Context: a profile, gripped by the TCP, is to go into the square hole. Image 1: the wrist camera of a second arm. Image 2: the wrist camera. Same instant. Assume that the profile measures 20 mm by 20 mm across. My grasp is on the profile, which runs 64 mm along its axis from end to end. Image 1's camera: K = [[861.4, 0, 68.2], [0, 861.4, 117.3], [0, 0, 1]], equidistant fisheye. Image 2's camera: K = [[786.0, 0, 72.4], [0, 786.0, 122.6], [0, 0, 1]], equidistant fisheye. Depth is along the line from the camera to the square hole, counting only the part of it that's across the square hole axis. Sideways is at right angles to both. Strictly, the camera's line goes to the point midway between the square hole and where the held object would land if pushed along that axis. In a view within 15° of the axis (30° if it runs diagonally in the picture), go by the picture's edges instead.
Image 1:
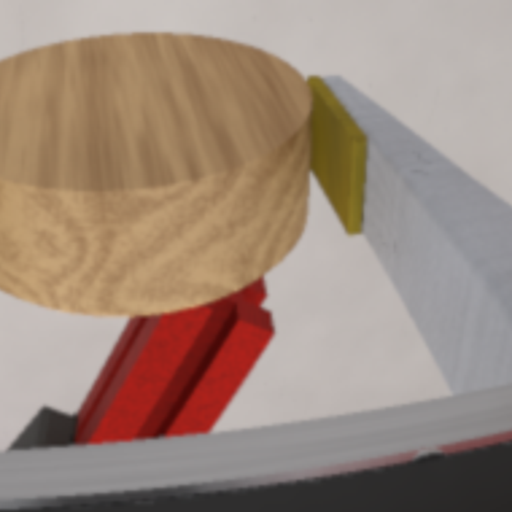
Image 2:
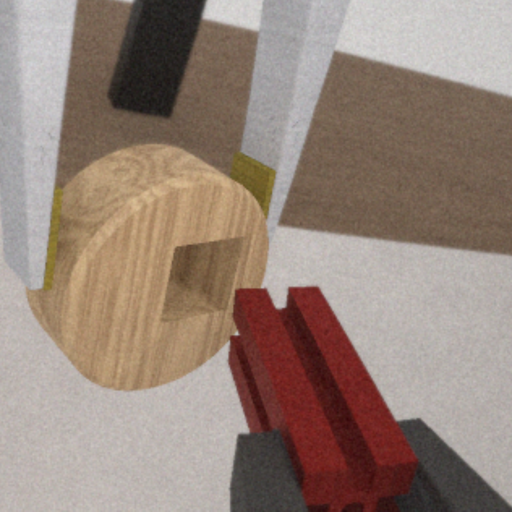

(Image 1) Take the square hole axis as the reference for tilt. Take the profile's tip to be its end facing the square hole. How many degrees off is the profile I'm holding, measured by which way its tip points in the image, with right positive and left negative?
27°

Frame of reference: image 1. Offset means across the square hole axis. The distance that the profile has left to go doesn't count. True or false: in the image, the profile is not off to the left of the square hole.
True

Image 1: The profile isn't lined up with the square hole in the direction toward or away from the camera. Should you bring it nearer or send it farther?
Nearer

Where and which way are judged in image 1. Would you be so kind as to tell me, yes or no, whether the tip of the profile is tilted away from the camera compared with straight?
Yes
